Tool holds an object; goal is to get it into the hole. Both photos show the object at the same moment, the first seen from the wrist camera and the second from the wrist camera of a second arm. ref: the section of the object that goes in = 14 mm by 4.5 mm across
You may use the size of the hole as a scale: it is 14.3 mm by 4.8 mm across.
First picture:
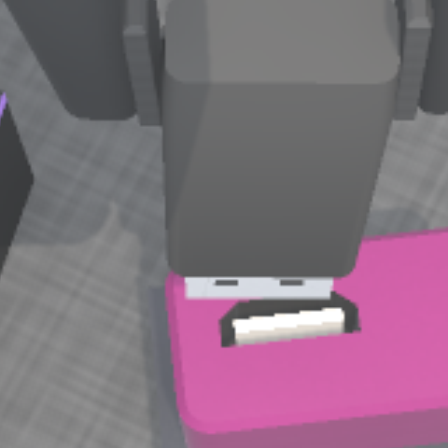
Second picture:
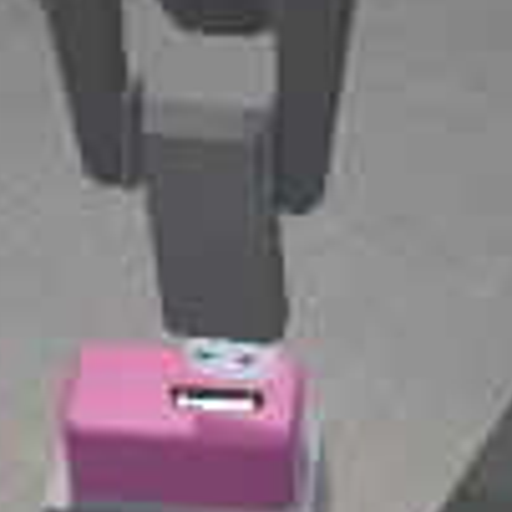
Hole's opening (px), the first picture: x=288, y=317
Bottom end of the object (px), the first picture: x=257, y=277
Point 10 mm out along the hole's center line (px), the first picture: x=288, y=282
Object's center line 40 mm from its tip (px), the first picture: x=277, y=78
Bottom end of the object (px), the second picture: x=232, y=367
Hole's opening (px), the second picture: x=216, y=399
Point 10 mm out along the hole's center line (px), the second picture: x=214, y=352
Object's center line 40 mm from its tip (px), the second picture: x=206, y=155
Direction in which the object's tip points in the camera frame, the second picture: [0.03, 0.72, 0.69]
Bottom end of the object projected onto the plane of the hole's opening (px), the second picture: x=234, y=408
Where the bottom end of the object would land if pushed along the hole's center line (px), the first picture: x=258, y=307
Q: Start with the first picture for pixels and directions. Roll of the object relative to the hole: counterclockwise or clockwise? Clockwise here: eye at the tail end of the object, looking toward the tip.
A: Clockwise
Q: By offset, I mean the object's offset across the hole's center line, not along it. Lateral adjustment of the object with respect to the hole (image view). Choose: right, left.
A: Right
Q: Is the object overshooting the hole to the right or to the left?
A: left
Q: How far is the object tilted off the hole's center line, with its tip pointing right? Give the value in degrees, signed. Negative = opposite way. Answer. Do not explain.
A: -3
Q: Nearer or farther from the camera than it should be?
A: farther
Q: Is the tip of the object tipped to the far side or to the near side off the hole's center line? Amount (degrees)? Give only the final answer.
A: 0°
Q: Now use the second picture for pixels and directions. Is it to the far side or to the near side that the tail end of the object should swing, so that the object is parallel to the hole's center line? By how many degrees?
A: Near side, 1°
